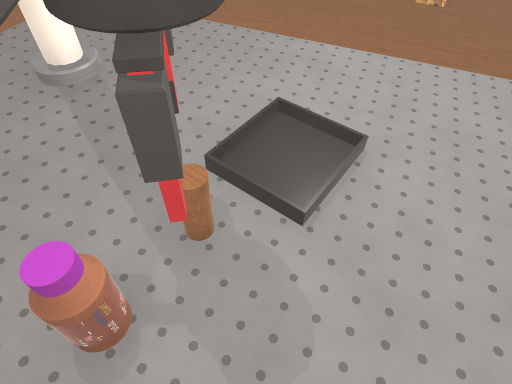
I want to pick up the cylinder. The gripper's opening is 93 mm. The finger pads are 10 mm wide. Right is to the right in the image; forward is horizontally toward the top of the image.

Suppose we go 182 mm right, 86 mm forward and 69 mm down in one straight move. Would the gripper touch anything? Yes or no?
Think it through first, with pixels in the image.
Path of the gripper's tip: (175, 153) to (371, 149)
Height above the table: 96 mm to 27 mm
Nothing is in the way.
Answer: No
